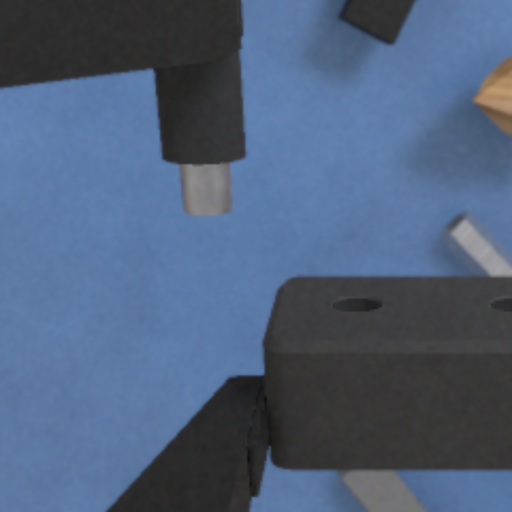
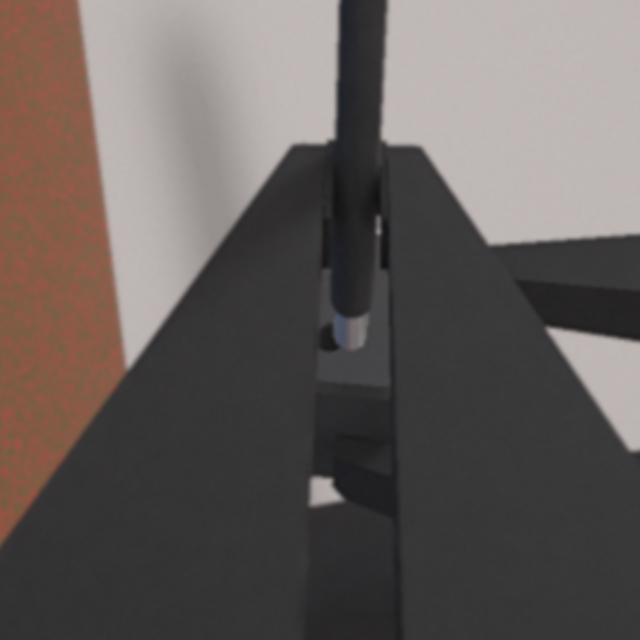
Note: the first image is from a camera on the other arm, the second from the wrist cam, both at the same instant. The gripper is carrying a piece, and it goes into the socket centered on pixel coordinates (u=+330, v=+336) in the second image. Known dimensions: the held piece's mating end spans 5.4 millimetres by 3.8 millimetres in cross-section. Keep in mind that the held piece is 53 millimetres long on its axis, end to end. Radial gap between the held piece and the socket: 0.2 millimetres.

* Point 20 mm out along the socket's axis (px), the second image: (331, 213)
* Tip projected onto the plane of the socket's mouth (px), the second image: (349, 419)
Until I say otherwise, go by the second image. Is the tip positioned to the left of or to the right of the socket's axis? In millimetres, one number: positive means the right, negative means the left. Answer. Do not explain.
2.5
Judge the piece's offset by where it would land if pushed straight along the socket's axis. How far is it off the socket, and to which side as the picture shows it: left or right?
2.5 mm to the right
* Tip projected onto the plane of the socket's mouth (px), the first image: (217, 319)
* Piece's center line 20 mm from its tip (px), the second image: (355, 194)
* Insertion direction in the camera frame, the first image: [0.00, 0.90, 0.44]
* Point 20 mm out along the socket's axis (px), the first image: (352, 136)
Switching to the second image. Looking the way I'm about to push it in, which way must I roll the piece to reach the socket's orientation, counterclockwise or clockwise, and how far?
Clockwise, 6.5°.
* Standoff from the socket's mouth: 13.1 mm
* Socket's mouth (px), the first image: (356, 303)
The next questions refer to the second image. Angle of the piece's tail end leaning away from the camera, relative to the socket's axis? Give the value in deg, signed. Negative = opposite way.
0.5
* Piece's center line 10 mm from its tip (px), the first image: (201, 120)
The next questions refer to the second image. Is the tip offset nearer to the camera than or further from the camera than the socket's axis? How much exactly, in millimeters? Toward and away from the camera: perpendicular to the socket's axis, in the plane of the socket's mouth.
16.0 mm nearer
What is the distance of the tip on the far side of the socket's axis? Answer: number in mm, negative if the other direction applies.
-16.0
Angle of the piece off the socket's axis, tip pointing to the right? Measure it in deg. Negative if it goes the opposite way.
-1.2
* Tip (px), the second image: (350, 336)
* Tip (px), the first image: (208, 209)
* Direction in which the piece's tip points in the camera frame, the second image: [-0.03, 0.89, 0.46]
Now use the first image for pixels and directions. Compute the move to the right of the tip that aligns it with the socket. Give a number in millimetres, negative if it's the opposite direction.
16.0
